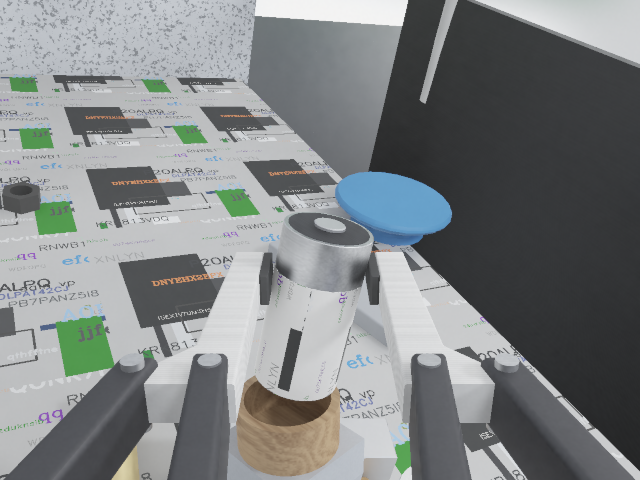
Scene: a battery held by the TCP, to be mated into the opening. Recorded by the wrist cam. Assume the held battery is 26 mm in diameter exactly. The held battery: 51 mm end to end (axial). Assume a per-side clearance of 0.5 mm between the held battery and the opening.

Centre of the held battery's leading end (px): (295, 375)
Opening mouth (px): (287, 397)
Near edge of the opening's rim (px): (287, 426)
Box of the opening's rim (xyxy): [243, 372, 331, 426]
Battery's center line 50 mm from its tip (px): (329, 227)
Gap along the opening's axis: 5.4 mm
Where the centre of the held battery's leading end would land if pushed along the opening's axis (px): (295, 390)
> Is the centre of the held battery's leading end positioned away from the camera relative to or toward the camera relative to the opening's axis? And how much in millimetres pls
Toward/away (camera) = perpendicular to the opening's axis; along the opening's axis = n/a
Away, 3.6 mm
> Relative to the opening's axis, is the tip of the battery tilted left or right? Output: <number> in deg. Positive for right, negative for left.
-12
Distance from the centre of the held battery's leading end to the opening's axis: 4.4 mm
